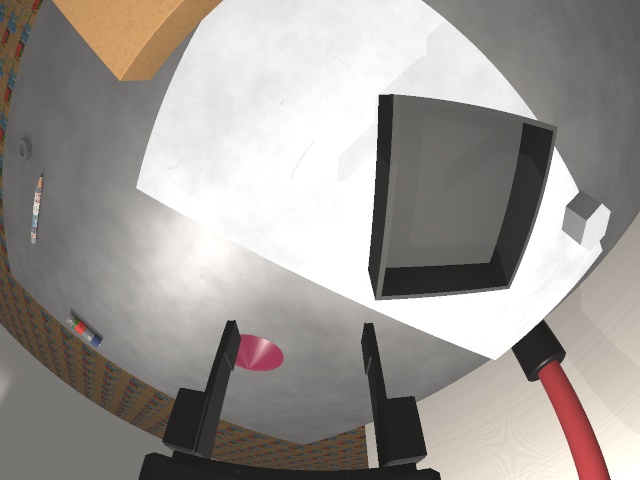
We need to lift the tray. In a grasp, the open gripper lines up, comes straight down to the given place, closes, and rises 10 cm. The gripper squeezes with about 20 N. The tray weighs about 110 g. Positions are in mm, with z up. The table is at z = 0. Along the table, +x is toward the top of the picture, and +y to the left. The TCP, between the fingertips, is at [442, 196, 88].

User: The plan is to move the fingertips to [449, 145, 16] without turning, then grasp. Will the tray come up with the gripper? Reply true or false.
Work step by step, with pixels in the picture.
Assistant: Open fingertips: [331, 247] and [418, 247]
Their height above the table: 16 mm
Way in: clear.
The fingers overlap it by 22 mm from their tips.
Width at the pads: 3 mm
Once gripped, the pads press on it head-on.
Weight: about 110 g
Center of mass: [458, 200], 70 mm horizontally from the middle of where it's gripped
The pads can hold that.
Answer: true
